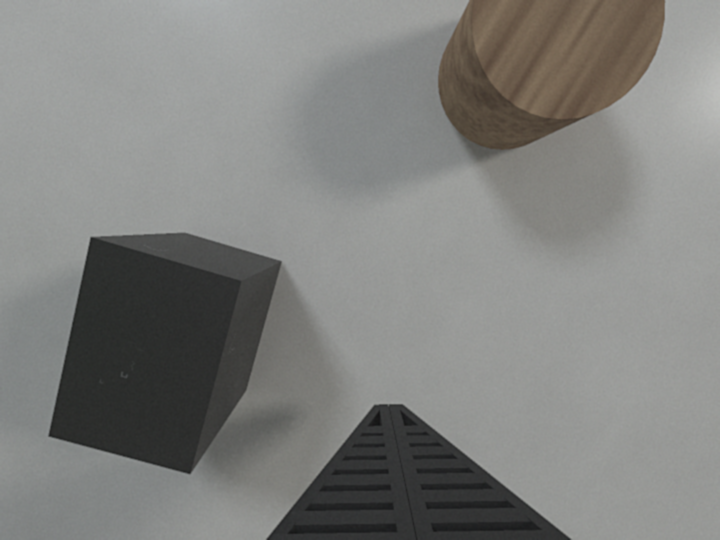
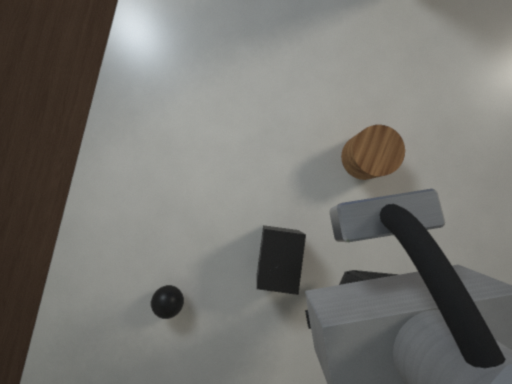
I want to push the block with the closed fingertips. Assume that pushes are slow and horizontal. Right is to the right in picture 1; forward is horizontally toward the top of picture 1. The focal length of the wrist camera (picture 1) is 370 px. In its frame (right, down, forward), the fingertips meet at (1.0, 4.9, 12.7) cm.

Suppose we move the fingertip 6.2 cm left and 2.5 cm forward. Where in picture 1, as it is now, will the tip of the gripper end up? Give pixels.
(203, 342)

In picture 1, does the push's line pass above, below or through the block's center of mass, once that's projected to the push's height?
Through it

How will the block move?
It slides along with almost no turn.

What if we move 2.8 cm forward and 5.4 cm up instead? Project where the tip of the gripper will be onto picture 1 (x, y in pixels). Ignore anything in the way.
(414, 416)

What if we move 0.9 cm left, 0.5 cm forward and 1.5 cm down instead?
(362, 381)

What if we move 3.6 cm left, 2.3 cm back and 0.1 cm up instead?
(284, 476)

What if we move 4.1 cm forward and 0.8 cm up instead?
(391, 298)

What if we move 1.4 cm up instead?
(392, 436)

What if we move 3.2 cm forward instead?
(389, 322)
